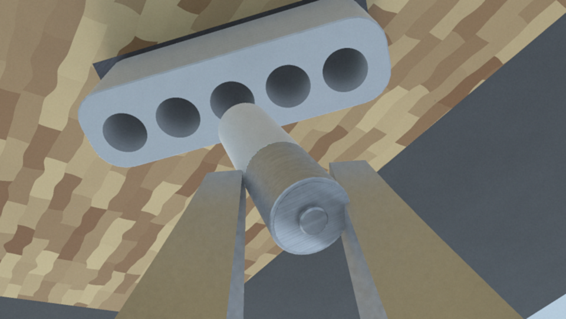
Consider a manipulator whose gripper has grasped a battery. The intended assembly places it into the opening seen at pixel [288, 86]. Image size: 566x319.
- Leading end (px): (244, 128)
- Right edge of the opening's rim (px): (310, 85)
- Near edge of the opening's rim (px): (287, 64)
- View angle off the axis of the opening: 21 degrees
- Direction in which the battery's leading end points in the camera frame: [-0.30, -0.35, 0.89]
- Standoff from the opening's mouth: 30 mm
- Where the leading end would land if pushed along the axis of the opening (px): (246, 88)
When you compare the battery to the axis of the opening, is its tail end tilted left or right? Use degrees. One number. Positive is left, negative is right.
-15
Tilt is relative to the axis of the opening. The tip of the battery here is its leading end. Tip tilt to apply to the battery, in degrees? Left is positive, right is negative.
-15°
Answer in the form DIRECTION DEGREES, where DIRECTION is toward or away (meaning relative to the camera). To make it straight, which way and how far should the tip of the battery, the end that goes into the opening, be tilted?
toward 8
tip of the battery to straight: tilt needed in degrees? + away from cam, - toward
-8°
